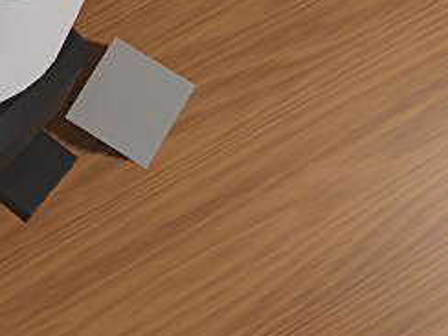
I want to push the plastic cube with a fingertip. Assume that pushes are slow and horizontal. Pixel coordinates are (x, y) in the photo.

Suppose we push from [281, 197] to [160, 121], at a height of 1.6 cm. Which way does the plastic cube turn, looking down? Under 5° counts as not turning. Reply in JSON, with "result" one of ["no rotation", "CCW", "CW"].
{"result": "no rotation"}
